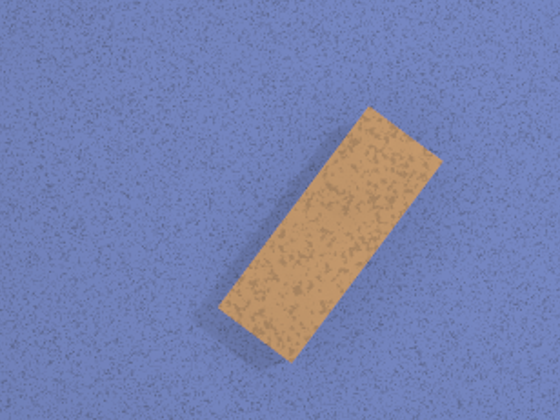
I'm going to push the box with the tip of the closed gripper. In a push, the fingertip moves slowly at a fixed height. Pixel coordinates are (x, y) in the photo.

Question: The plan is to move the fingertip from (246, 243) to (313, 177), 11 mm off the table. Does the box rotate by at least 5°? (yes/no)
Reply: no
